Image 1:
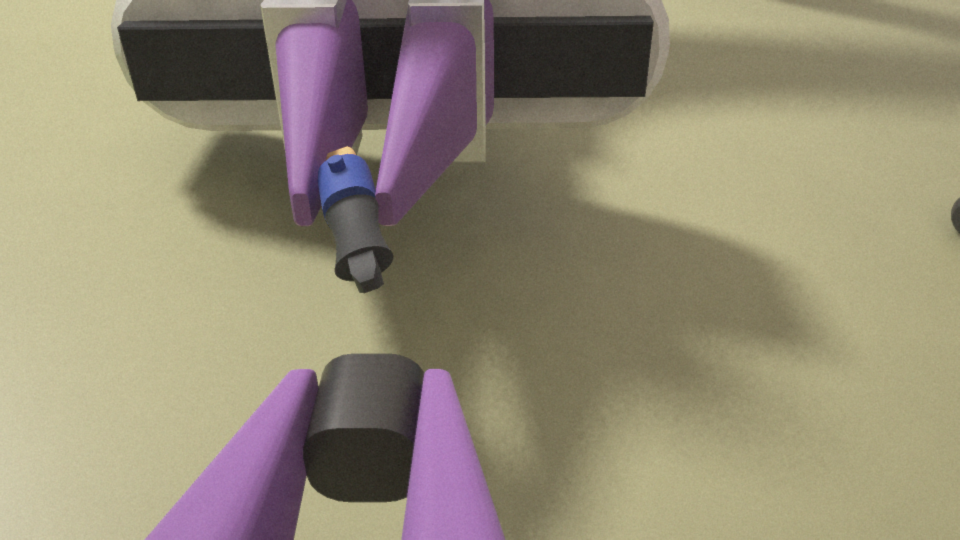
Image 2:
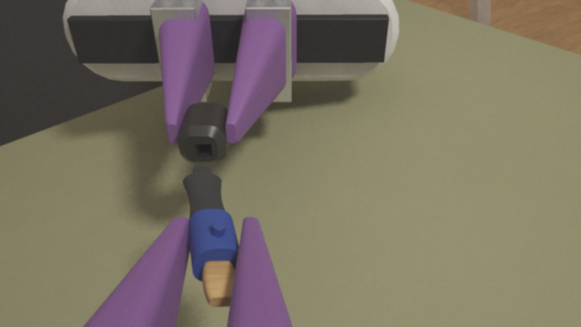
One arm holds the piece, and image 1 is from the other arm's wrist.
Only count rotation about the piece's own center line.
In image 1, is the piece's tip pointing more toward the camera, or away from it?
Toward
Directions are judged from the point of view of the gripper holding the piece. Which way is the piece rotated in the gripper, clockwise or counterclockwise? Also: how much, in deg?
13° clockwise
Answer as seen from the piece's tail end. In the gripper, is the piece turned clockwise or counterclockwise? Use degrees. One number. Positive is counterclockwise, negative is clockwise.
-13
